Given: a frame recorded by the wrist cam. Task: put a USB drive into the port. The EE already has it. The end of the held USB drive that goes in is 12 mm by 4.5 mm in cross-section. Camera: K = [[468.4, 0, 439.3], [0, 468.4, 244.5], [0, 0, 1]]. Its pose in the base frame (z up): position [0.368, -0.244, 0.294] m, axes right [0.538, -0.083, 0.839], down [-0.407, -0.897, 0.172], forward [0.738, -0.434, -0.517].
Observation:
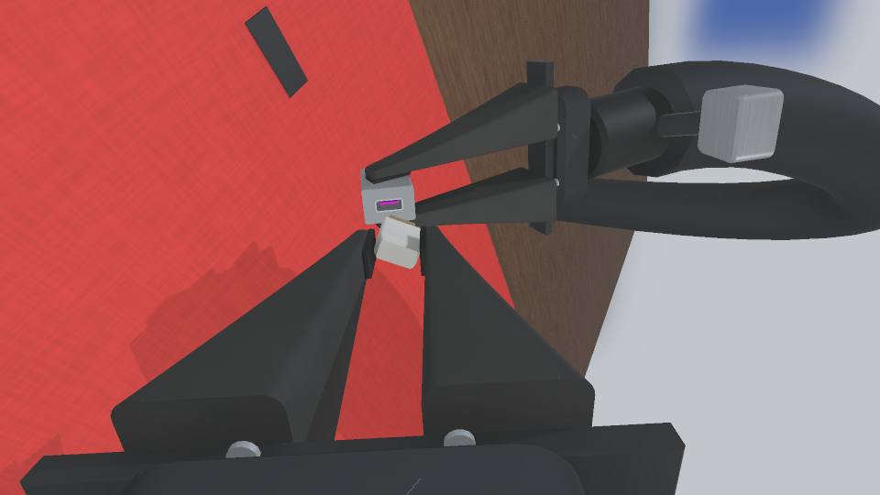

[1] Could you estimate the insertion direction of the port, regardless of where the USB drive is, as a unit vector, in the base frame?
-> [0.74, 0.00, -0.67]
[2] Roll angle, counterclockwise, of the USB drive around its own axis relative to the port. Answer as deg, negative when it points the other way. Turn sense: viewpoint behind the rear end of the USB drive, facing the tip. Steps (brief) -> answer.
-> Across its tip, its midline runs from (388, 219) to (414, 227)
Matched to the port, that would run from (387, 224) to (414, 222)
So it's rolled about 23° clockwise
=> -23
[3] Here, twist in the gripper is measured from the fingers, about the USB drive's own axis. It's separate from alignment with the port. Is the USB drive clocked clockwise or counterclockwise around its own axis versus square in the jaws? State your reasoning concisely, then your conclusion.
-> Across its tip, its midline runs from (388, 219) to (414, 227)
Square in the fingers, that would run from (387, 224) to (414, 222)
So it's rolled about 23° clockwise
=> clockwise
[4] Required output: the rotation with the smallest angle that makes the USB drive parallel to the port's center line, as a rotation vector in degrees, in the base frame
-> [5, 7, 5]
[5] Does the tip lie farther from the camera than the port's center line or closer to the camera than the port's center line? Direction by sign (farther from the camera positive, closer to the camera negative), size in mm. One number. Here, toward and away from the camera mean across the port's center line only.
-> -1.4
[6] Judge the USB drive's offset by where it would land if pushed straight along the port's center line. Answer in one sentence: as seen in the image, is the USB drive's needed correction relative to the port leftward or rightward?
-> Its needed correction is leftward.
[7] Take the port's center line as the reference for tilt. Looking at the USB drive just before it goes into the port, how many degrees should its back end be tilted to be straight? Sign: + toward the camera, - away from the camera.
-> -7°
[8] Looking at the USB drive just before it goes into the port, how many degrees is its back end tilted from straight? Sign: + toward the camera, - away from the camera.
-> +7°
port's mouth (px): (389, 205)
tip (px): (401, 223)
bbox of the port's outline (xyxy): [376, 199, 402, 211]
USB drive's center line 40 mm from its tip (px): (397, 254)
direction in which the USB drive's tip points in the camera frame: [-0.04, -0.32, 0.95]
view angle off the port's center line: 20 deg
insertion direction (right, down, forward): [-0.16, -0.42, 0.89]
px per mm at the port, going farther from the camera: 1.9
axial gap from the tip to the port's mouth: 29.9 mm
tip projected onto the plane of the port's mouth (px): (395, 201)
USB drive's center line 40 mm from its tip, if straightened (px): (411, 264)
